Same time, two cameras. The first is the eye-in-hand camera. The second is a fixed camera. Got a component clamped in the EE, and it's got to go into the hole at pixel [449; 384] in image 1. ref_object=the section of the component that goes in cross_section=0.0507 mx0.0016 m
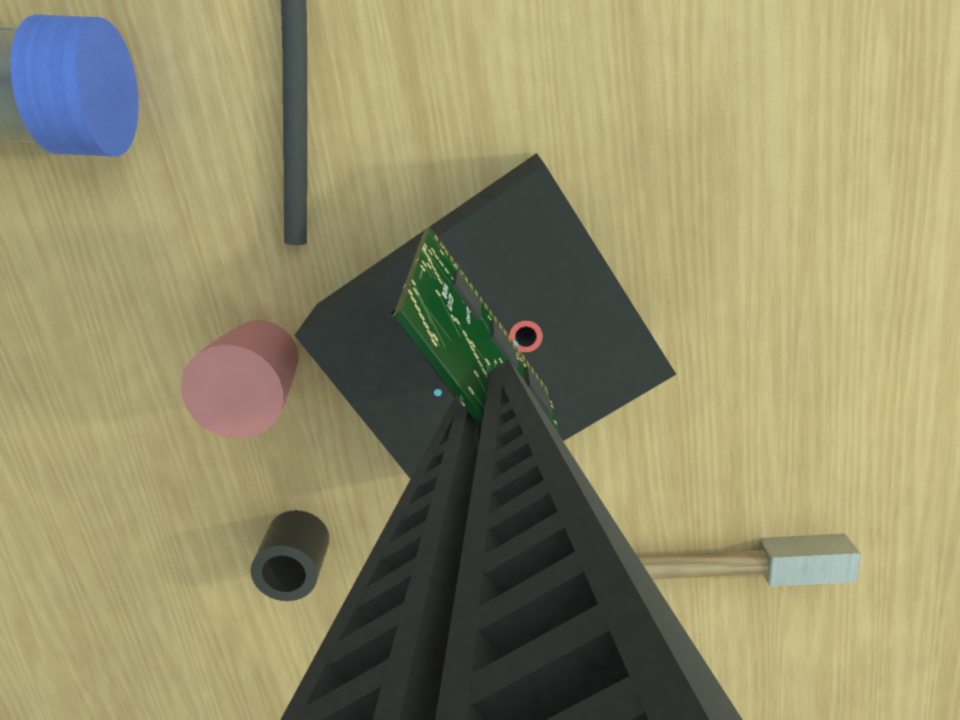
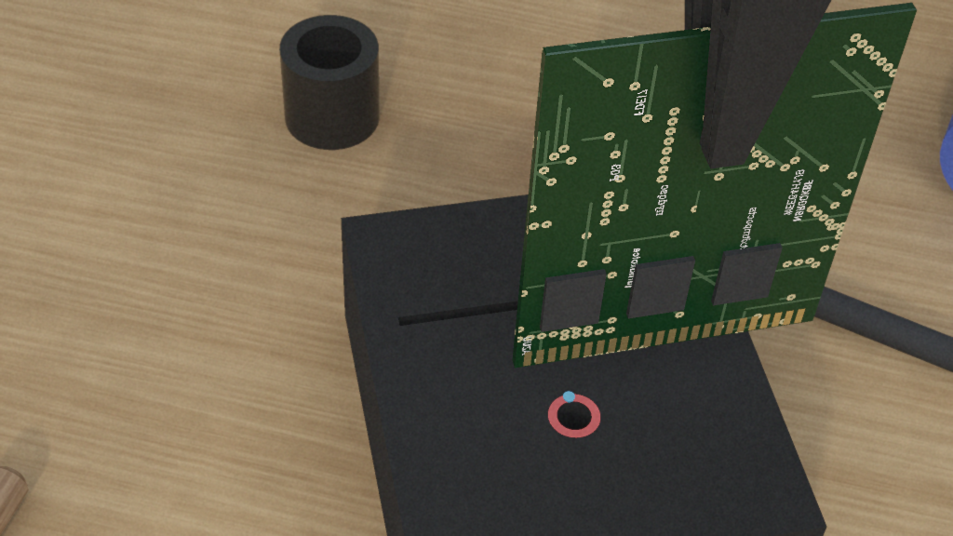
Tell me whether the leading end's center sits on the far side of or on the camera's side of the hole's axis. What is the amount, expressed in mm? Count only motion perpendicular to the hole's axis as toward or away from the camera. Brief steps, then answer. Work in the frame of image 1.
Image 1: leading end at [489, 314], hole at [449, 384]
Image 2: leading end at [664, 341], hole at [540, 302]
Let g be the gap along the axis, d the offset away from image 1's camera, and s the offset to the right in image 1
s ≈ 9.5 mm
In image 1 it looks -18.0 mm out along the axis: 0.39 g + 0.92 d - 0.06 s = -18.0
In image 2 it looks -4.0 mm out along the axis: 0.63 g + 0.25 d - 0.73 s = -4.0
Solving: g = 14.6 mm, d = -25.2 mm
Answer: 25.2 mm to the camera's side
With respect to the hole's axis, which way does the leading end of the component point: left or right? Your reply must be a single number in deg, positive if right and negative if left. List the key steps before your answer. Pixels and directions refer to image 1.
Leading end at [489, 314]
30 mm back along its center line: [491, 357]
If it were straight, that would be at [491, 357]
The difference has a component of 0.0 px left
At about 4.87 px/mm, that's 0.0 / 4.87 = 0.0 mm
Its tail end leans asin(0.0 / 30) = 0° that way
Answer: 0
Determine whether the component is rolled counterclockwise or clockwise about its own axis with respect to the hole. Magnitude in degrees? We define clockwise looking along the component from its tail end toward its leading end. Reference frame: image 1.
1° counterclockwise
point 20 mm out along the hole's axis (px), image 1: [446, 415]
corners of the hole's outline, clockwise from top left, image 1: [391, 313], [397, 309], [503, 451], [497, 455]
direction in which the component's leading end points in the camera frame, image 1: [0.00, -0.36, 0.93]
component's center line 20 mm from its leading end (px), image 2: [682, 261]
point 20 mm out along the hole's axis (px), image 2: [549, 227]
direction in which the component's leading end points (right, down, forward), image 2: [-0.04, 0.65, 0.76]
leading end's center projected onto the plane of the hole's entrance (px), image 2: [653, 393]
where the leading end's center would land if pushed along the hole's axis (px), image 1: [488, 297]
